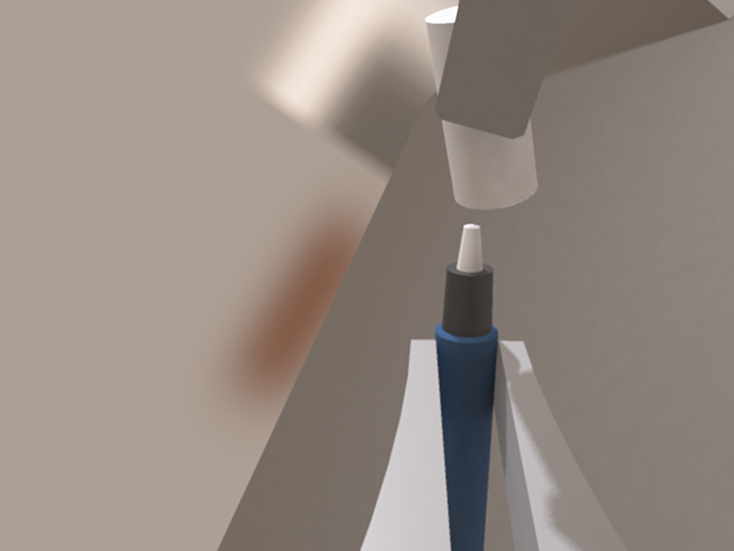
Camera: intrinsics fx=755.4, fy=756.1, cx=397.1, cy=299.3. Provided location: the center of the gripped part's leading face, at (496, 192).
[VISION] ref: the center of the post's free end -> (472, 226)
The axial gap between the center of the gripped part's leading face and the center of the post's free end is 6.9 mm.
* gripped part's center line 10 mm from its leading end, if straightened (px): (499, 140)
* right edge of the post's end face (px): (480, 227)
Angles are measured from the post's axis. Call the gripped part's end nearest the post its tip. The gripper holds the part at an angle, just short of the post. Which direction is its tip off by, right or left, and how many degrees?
Right, 10.6 degrees
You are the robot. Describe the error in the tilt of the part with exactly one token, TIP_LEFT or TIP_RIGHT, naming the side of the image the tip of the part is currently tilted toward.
TIP_RIGHT
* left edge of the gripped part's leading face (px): (455, 198)
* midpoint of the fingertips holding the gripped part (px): (481, 119)
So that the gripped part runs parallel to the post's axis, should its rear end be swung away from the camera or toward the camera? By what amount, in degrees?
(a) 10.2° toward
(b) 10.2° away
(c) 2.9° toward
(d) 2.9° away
b
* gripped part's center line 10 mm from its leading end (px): (489, 143)
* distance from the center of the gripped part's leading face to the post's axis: 4 mm
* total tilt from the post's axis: 14.7°
